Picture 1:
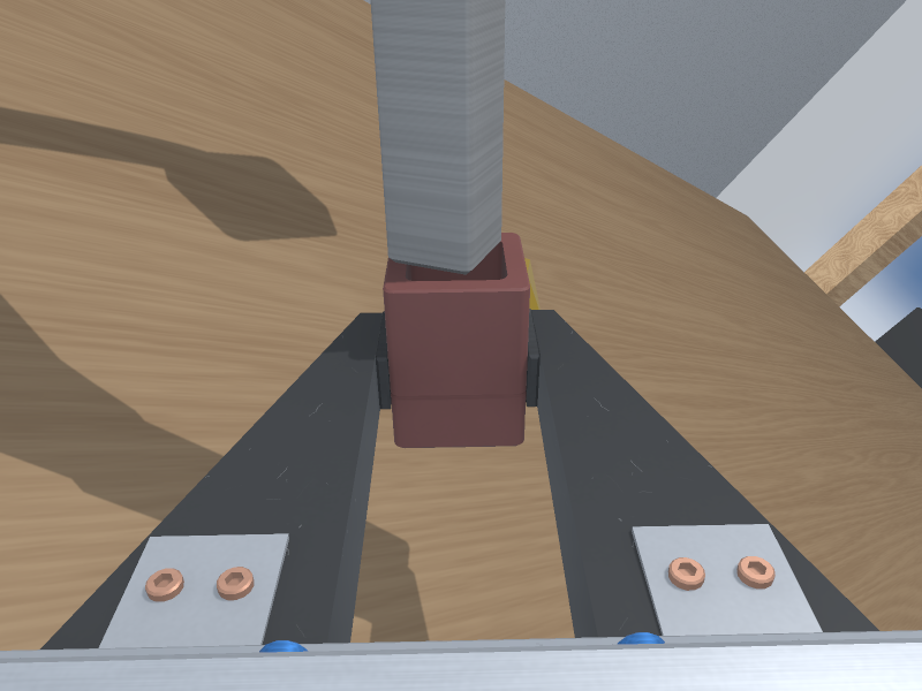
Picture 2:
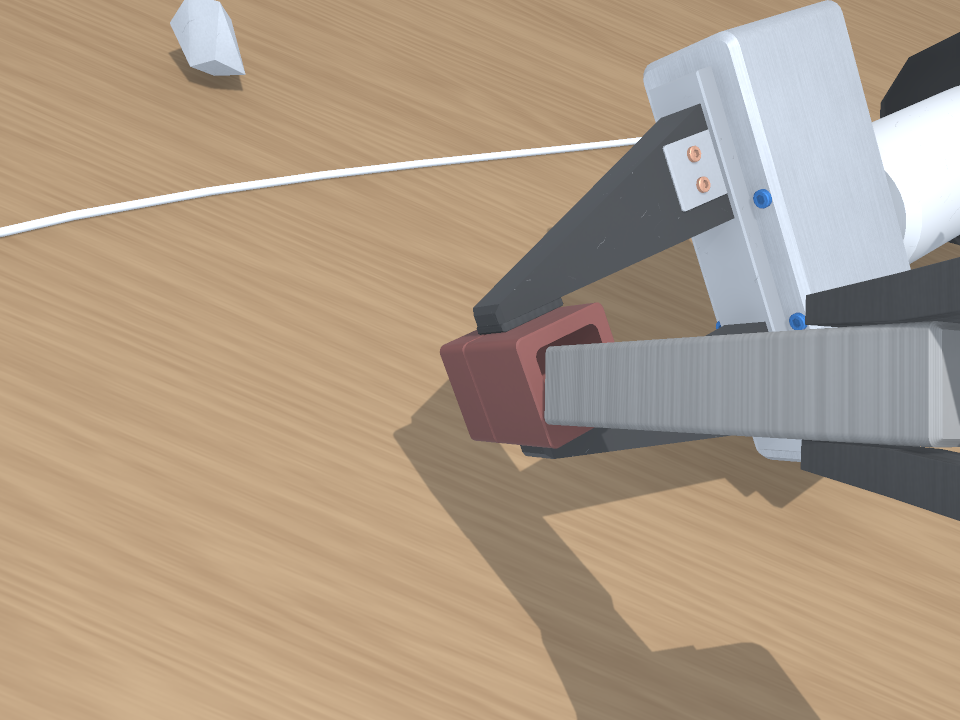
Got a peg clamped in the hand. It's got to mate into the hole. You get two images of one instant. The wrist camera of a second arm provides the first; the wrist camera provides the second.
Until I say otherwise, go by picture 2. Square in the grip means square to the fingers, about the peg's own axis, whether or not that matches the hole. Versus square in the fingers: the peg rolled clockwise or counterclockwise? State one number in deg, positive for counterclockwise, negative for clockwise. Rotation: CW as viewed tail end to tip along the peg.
0
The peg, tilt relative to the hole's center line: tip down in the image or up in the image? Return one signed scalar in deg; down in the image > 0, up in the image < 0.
0
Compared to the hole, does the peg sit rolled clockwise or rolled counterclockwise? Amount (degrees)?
Clockwise, 24°
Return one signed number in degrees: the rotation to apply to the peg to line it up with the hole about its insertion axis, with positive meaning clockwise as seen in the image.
-24
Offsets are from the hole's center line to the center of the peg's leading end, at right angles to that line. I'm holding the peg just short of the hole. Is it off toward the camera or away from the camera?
It's off toward the camera.
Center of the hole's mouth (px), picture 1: (456, 259)
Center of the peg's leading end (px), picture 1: (446, 253)
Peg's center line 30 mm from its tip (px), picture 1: (441, 82)
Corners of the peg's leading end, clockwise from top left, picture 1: (394, 262), (428, 234), (495, 244), (466, 274)
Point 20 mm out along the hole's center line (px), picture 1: (454, 148)
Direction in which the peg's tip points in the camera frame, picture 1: [0.01, 0.86, 0.52]
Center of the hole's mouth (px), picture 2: (578, 374)
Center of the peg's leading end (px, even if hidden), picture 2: (573, 386)
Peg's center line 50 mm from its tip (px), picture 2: (757, 385)
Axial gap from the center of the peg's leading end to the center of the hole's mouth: 0.1 mm
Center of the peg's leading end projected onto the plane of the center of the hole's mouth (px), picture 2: (572, 386)
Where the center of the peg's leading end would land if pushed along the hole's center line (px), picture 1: (446, 254)
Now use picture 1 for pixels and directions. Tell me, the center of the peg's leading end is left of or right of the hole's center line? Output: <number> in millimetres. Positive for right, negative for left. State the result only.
-1.8
